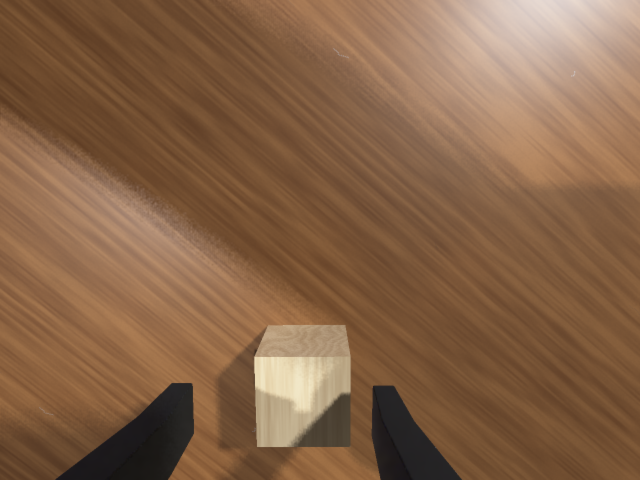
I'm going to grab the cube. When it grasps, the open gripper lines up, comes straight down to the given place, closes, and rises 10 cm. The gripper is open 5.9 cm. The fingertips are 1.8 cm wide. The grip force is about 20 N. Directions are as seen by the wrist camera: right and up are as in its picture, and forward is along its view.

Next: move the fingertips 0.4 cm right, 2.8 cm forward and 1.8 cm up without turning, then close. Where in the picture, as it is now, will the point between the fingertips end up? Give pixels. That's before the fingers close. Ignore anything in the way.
[298, 334]

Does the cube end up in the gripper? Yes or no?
Yes

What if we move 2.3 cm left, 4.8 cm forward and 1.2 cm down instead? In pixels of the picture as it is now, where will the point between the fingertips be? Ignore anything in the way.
[241, 389]
